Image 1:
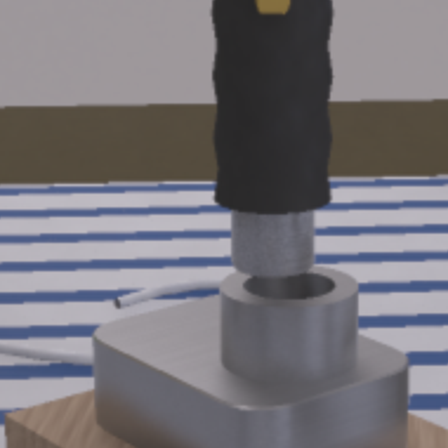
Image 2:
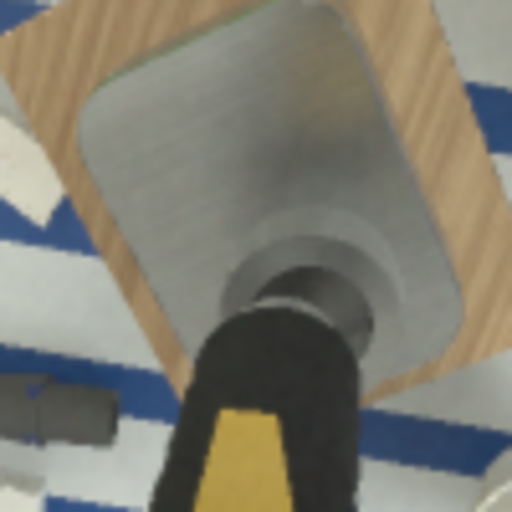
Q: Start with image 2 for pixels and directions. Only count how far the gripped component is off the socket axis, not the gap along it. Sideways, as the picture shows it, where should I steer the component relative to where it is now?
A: Further right

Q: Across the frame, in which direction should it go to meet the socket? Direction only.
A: right

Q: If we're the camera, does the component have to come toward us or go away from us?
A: toward us

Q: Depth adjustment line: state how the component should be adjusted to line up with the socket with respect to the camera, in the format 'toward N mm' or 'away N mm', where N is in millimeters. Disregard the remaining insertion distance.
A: toward 2.3 mm

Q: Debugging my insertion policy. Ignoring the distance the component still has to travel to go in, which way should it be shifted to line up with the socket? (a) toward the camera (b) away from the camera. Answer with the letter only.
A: a
